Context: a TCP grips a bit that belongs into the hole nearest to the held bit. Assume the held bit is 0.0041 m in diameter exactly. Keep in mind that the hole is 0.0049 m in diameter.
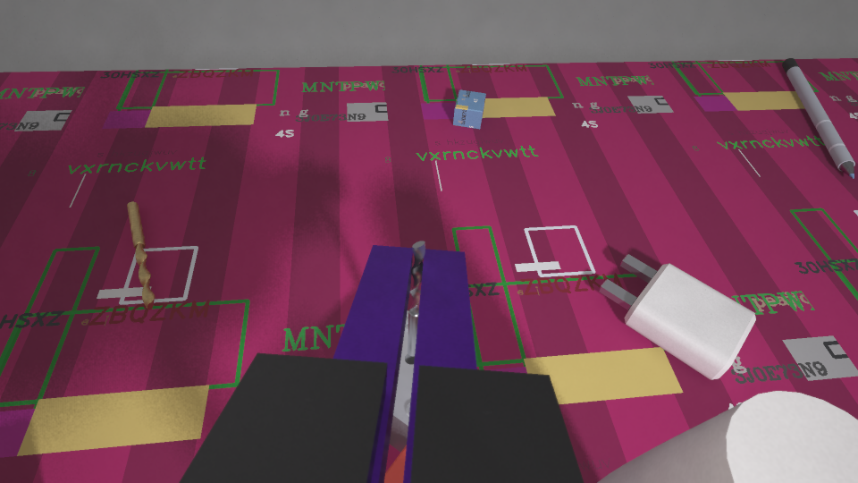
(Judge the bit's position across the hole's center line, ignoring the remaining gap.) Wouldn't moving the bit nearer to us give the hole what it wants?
No
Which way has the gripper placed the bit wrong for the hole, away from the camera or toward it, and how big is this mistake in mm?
Toward the camera, 2.3 mm.
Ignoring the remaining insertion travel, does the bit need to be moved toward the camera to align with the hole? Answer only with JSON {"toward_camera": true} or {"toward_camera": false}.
{"toward_camera": false}
